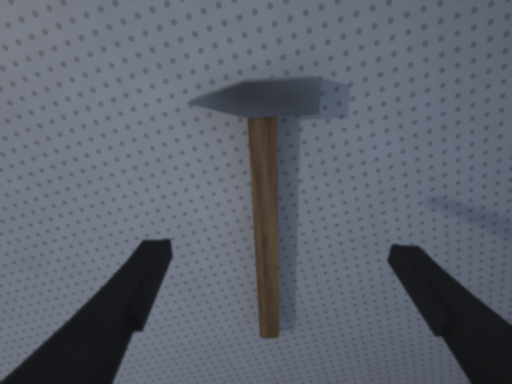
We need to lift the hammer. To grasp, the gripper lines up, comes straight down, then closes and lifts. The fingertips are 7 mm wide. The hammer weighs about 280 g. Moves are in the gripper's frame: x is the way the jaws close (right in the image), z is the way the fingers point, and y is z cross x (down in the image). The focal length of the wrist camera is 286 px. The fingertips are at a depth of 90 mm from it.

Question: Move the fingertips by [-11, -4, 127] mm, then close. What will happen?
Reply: It's held firmly, and lifts cleanly.

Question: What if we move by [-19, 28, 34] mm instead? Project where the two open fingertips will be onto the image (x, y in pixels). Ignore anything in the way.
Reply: [157, 249] and [303, 253]

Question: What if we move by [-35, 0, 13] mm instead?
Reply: [81, 222] and [275, 226]

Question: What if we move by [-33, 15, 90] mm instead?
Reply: [159, 175] and [269, 178]

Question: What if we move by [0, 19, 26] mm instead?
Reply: [192, 246] and [351, 250]
